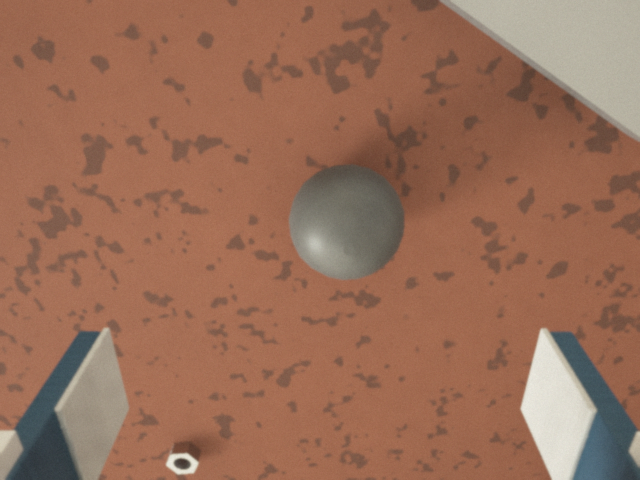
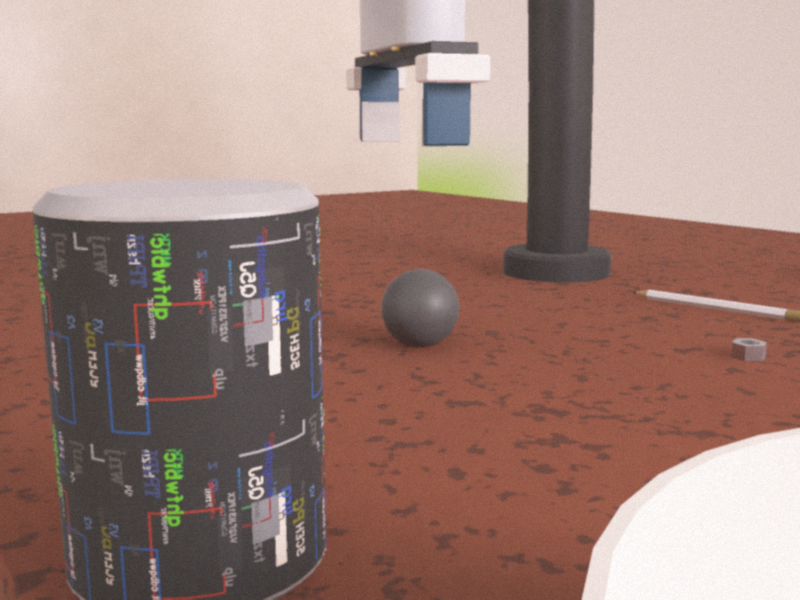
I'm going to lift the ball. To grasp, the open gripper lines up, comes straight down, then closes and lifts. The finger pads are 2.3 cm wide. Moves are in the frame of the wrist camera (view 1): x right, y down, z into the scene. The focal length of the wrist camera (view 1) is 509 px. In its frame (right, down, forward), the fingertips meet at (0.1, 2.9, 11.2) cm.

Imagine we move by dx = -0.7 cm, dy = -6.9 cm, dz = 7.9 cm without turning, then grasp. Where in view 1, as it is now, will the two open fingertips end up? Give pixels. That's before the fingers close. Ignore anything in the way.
(183, 131) and (423, 130)

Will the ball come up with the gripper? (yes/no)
no
